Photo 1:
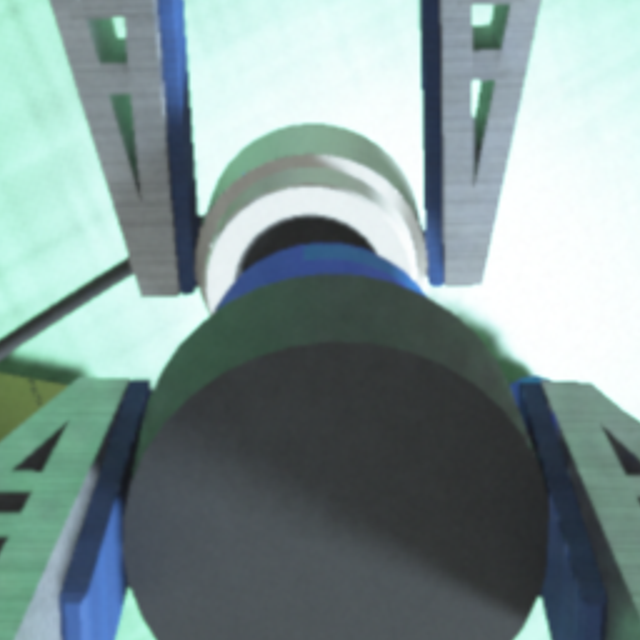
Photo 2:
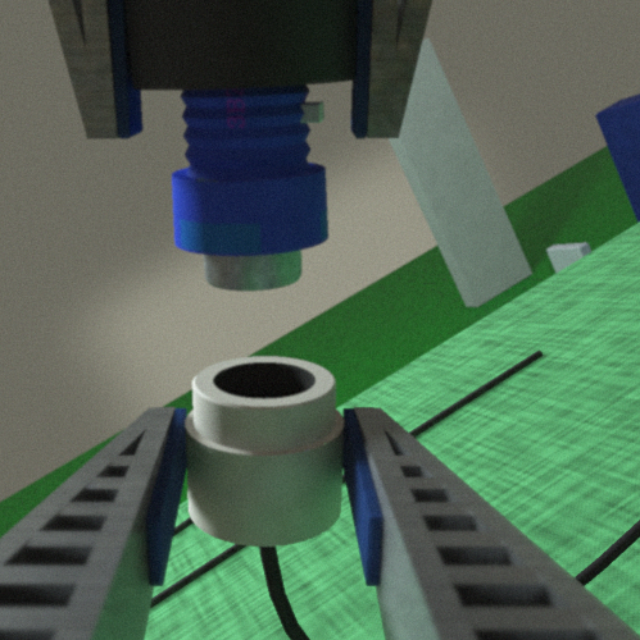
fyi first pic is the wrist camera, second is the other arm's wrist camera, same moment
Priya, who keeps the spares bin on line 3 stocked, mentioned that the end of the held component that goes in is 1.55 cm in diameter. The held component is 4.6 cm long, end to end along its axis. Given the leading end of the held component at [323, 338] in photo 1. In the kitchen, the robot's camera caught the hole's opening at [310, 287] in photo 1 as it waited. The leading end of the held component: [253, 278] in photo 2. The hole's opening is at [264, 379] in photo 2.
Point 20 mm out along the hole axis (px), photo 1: [306, 350]
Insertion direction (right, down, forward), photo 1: [-0.01, -0.32, 0.95]
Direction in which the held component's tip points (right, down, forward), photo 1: [-0.04, -0.31, 0.95]
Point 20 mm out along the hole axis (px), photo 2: [263, 262]
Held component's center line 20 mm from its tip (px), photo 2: [247, 149]
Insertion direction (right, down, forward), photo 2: [0.00, 0.93, 0.36]
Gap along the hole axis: 17 mm
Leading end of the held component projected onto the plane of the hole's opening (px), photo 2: [254, 380]
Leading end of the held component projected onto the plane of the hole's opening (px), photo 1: [324, 284]

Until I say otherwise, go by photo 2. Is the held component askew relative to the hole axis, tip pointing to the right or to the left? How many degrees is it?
2° right

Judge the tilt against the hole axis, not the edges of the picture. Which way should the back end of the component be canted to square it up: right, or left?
It should be canted right.

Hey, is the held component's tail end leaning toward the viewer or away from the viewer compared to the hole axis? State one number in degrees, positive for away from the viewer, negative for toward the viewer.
0

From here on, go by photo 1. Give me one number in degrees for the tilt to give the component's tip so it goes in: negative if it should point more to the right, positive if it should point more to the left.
-2°
